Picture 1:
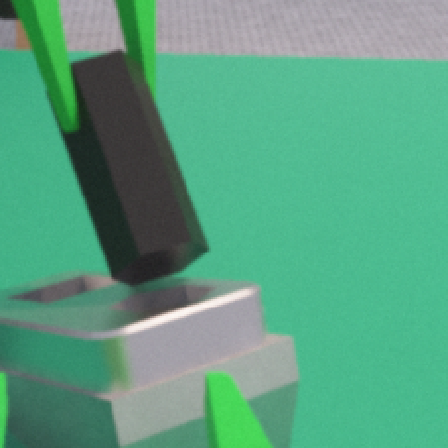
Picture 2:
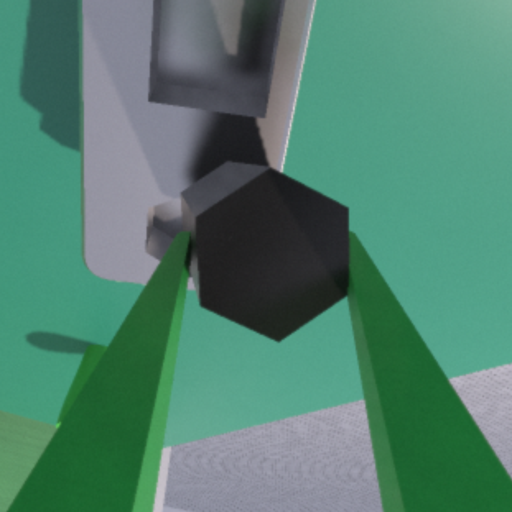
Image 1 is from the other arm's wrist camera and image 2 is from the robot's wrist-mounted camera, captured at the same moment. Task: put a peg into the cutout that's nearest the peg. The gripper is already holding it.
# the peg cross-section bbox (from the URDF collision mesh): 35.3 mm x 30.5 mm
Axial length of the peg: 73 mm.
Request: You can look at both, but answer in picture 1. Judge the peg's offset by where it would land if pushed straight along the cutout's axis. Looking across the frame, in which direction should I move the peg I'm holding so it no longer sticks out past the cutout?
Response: To the left.
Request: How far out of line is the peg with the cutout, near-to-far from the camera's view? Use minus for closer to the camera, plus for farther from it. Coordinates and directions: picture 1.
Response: +18.4 mm
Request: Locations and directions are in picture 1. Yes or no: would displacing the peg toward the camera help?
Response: Yes
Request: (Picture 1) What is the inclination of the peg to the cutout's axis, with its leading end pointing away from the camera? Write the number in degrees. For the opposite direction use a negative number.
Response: -26.4
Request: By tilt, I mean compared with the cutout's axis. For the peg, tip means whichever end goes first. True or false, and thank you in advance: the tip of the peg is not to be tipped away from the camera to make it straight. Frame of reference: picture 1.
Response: False
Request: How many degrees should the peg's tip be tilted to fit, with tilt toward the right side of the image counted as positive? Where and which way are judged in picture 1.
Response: -9.0°
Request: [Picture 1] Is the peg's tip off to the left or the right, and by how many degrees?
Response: The right, 9.0°
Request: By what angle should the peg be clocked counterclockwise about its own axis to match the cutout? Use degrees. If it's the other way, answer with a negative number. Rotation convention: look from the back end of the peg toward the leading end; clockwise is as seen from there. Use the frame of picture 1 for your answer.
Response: -9.2
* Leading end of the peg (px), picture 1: (161, 264)
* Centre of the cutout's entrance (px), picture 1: (162, 297)
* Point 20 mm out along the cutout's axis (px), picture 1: (150, 236)
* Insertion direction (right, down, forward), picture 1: [0.20, 0.95, 0.23]
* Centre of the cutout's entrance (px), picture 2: (192, 236)
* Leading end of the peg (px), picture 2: (230, 217)
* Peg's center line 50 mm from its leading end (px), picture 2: (256, 240)
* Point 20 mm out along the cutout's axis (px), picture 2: (186, 272)
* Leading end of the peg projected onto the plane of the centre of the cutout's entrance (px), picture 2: (231, 204)
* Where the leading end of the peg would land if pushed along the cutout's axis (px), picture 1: (165, 286)
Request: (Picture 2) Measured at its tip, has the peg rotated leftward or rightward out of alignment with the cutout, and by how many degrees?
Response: Leftward, 6.0°
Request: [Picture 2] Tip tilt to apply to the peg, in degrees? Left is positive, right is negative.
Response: -6.0°
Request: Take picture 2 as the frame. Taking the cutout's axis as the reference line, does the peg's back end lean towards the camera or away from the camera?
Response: Towards
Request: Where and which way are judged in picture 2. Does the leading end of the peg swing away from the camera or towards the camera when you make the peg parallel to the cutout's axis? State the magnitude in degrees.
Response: Towards, 27.2°
